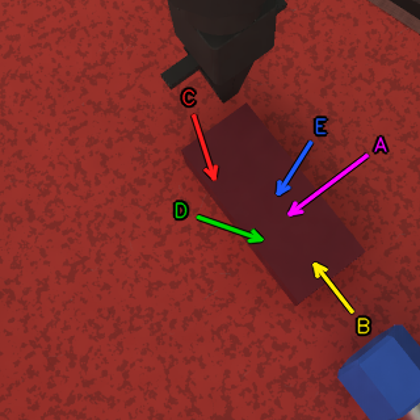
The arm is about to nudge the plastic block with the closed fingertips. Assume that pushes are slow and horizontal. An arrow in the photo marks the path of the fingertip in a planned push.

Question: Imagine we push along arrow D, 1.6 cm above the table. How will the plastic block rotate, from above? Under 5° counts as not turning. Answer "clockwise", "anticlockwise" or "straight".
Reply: anticlockwise
